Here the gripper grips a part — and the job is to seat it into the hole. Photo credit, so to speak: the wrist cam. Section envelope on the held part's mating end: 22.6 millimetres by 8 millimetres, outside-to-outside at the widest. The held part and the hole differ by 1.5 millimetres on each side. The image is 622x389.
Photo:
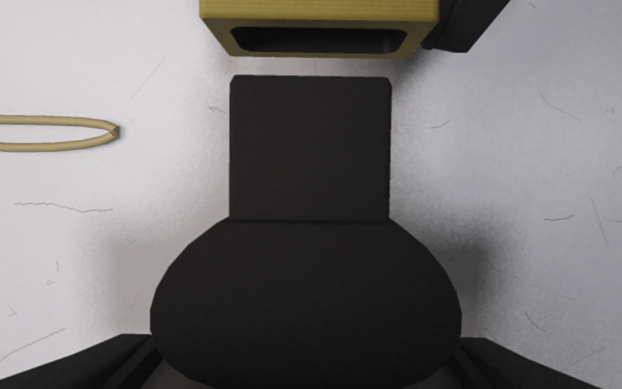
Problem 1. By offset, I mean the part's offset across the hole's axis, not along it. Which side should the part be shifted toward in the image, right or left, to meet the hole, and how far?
Right, 1.0 mm
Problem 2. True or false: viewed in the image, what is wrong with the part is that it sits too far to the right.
False
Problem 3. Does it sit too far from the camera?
No.
